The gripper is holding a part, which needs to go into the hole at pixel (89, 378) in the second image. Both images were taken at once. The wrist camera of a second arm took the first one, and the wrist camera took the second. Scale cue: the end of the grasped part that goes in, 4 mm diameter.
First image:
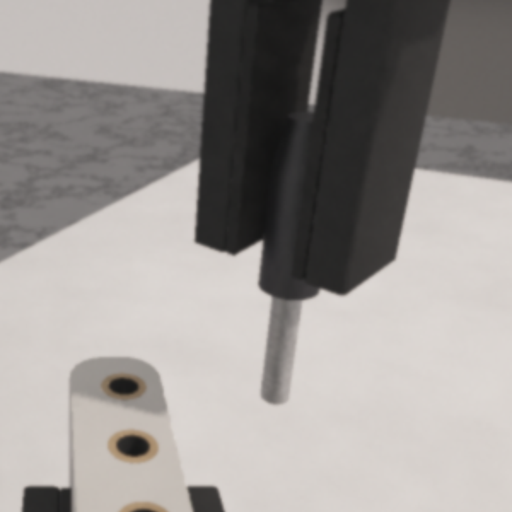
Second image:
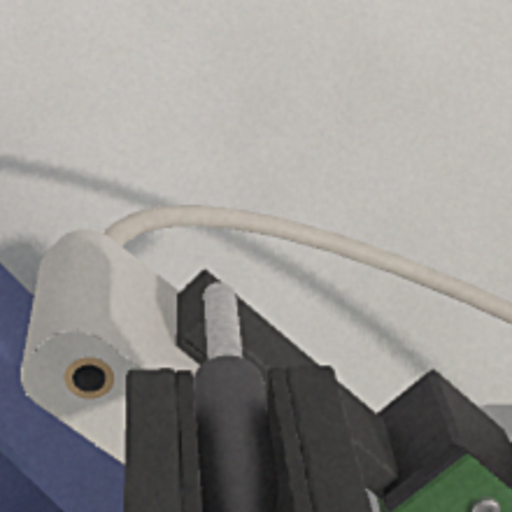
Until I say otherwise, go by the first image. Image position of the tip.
(273, 399)
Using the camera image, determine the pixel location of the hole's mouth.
(123, 386)
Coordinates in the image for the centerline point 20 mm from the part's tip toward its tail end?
(290, 273)
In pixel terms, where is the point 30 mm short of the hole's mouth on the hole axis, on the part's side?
(132, 193)
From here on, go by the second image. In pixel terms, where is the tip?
(219, 293)
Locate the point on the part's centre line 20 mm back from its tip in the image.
(228, 396)
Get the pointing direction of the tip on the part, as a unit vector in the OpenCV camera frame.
[0.03, -0.36, 0.93]
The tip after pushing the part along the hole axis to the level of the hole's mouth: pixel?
(219, 292)
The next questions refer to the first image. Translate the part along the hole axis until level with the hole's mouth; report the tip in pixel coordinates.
(273, 400)
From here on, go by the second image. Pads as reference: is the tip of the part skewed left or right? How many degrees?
right, 1.3°
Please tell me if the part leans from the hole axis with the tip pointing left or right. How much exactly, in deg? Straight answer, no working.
right, 1.3°
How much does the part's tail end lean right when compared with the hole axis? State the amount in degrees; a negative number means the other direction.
-1.3
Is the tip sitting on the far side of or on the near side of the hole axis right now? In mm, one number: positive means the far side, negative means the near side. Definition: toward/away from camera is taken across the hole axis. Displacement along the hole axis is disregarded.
-13.0
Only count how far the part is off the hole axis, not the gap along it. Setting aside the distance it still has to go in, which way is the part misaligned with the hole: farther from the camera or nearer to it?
Nearer
